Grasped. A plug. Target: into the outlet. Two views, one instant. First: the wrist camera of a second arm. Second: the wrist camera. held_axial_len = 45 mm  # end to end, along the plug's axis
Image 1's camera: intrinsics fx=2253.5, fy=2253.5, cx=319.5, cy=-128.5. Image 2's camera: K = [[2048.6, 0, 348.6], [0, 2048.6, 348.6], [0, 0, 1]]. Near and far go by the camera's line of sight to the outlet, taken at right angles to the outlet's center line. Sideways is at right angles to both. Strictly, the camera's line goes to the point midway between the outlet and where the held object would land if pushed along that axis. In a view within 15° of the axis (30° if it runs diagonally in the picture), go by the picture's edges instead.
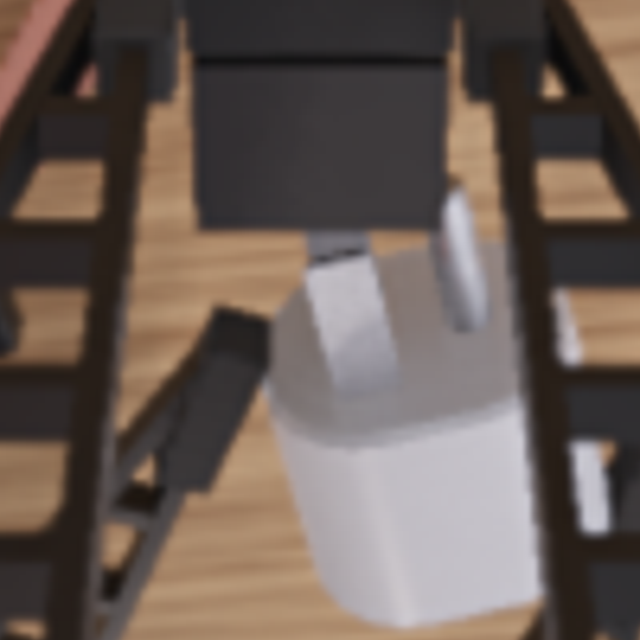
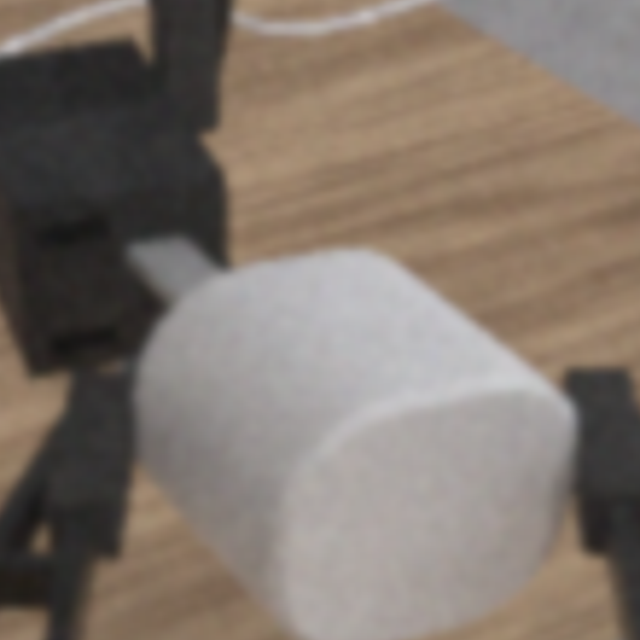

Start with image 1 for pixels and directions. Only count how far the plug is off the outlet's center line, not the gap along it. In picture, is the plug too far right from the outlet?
Yes

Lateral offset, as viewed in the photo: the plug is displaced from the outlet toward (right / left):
Right

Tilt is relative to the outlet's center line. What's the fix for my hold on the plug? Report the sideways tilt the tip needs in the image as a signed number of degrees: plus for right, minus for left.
11.3°
